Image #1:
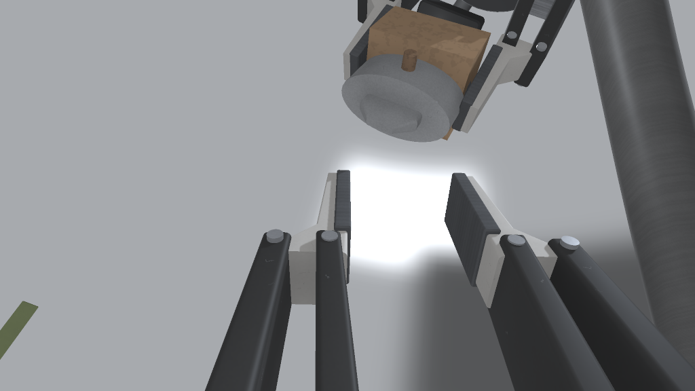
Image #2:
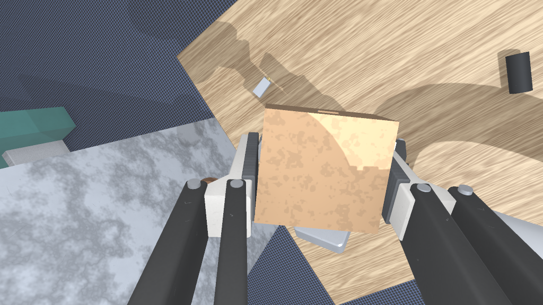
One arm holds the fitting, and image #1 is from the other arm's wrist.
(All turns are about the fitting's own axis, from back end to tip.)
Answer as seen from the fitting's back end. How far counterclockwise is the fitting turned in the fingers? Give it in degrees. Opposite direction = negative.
-4
